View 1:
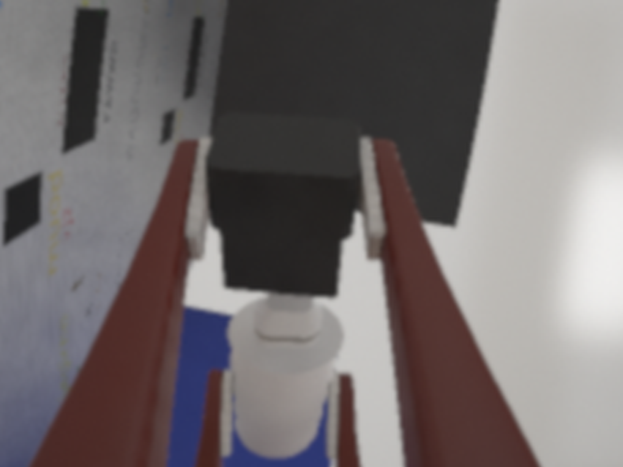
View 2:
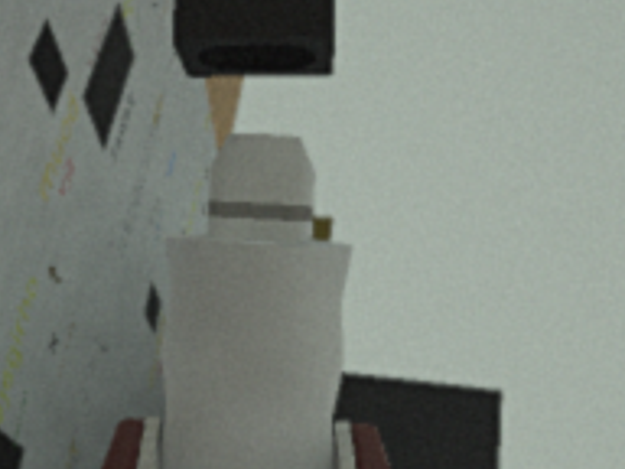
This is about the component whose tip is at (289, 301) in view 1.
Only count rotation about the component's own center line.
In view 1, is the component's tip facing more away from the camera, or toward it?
toward
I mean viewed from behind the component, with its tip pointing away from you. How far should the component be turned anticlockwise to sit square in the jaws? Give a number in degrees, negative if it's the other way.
-0.1
